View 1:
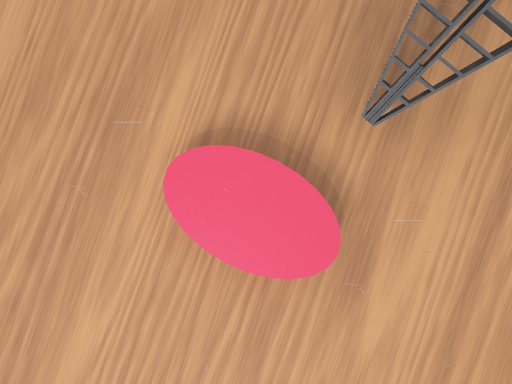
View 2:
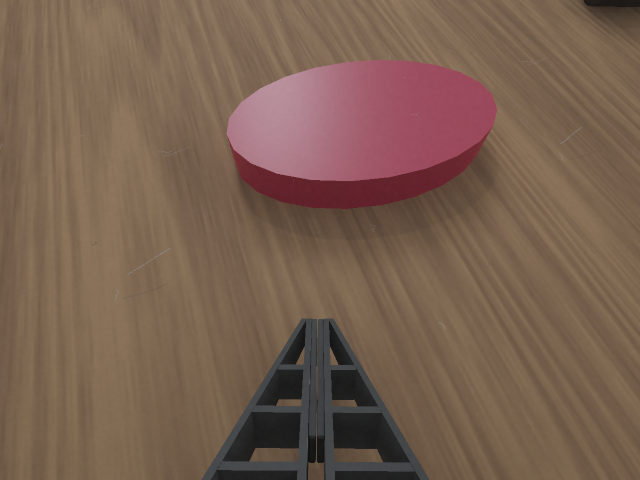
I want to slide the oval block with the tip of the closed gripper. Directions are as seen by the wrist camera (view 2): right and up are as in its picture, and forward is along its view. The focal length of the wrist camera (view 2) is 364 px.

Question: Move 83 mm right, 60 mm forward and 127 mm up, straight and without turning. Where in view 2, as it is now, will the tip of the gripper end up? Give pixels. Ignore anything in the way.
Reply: (503, 13)

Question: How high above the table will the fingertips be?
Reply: 21 mm

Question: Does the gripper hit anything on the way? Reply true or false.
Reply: true
